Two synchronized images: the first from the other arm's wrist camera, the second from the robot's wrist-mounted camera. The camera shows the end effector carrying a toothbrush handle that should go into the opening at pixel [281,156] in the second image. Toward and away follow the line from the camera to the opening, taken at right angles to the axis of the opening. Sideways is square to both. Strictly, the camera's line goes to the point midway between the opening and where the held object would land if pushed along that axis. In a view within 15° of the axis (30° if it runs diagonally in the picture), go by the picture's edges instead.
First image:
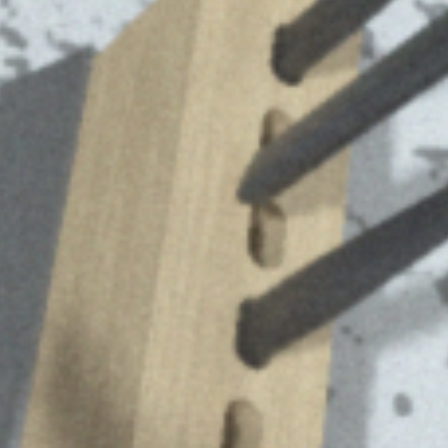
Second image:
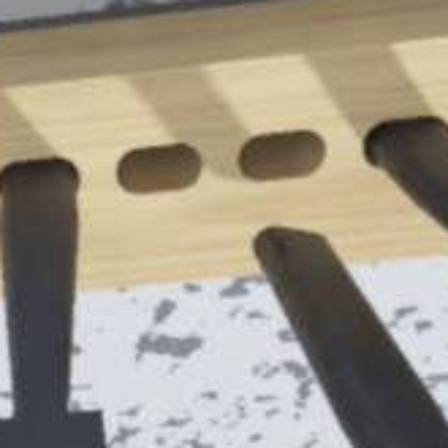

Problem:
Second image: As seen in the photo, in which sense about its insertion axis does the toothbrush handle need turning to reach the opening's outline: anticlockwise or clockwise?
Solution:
anticlockwise
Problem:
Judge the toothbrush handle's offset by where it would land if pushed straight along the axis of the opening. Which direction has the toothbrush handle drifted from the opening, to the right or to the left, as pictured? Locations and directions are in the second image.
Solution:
It has drifted to the left.
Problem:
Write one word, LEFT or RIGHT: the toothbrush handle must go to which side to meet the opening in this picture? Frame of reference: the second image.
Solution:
RIGHT
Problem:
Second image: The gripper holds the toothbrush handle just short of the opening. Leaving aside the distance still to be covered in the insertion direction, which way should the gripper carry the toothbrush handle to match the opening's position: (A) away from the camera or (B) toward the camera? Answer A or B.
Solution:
B
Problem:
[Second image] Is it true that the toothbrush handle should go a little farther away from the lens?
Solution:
No
